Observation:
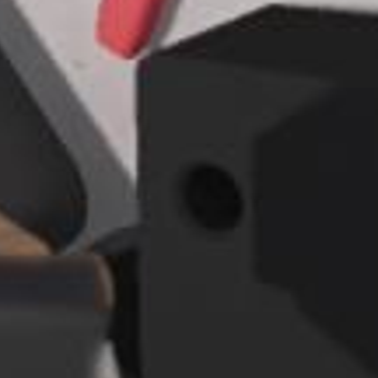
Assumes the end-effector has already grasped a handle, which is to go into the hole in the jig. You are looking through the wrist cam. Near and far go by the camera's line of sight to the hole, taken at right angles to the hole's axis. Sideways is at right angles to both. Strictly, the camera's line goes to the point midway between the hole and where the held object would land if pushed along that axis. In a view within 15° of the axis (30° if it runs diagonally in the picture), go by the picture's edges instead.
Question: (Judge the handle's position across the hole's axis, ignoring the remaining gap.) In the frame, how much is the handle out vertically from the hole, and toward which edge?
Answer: 2.6 mm, toward the bottom edge

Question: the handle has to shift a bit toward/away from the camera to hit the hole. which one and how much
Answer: away, 2.1 mm

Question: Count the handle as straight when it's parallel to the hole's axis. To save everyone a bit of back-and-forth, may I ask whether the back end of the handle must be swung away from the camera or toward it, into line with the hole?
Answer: Toward

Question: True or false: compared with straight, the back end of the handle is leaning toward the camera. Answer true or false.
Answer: false

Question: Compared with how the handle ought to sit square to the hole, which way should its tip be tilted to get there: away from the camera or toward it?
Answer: Away from the camera

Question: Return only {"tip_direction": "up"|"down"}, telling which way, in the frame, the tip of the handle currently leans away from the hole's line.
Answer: {"tip_direction": "down"}
